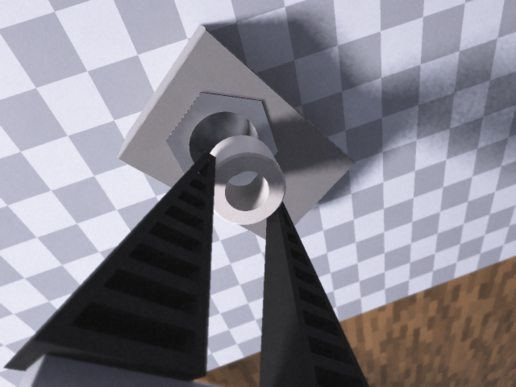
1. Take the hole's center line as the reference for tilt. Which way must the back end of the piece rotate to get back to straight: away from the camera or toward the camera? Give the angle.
Away from the camera, 5°
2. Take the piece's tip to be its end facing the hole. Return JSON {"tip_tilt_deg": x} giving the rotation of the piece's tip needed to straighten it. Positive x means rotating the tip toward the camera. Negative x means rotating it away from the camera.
{"tip_tilt_deg": 5}
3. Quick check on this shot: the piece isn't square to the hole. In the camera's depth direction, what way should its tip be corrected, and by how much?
Toward the camera, 5°
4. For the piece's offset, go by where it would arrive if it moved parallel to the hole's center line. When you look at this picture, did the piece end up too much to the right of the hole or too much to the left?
right
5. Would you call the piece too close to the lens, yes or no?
No
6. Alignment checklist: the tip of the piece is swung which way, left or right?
right
